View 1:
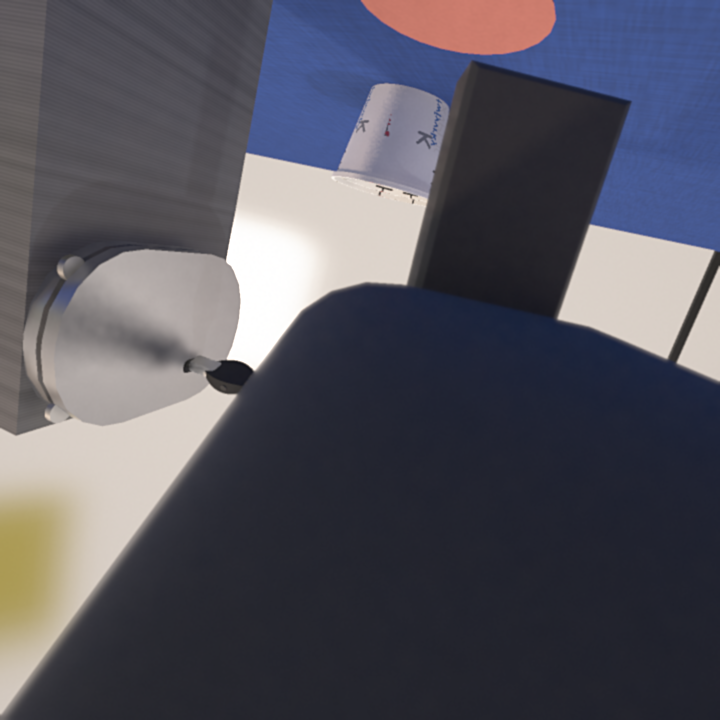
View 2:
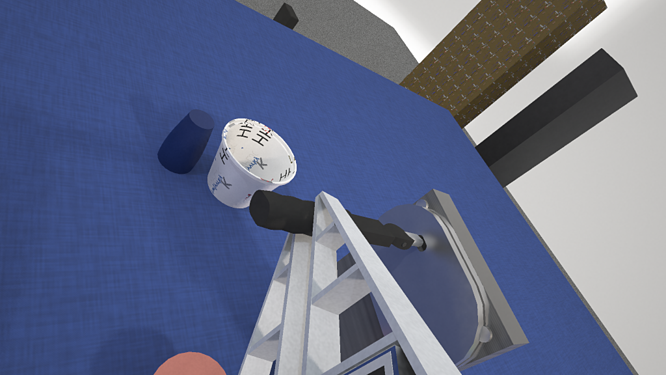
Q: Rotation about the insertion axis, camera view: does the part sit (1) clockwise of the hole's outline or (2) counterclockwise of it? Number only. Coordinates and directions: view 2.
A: 2

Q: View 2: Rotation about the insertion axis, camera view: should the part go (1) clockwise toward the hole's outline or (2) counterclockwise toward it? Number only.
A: 1

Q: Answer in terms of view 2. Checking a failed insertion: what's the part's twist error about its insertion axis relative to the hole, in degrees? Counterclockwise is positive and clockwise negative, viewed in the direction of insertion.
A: 22.1°

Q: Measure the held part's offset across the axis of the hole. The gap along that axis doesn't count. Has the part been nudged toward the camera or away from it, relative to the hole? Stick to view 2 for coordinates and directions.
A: Away from it

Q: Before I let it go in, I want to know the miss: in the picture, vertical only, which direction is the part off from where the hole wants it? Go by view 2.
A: Up

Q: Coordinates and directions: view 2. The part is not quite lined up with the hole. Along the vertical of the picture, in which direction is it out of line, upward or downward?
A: Upward

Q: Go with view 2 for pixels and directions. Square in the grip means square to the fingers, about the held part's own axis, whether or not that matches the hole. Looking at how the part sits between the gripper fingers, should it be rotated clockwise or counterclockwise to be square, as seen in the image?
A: Clockwise

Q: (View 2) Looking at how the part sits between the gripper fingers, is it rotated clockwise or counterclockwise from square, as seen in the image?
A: Counterclockwise
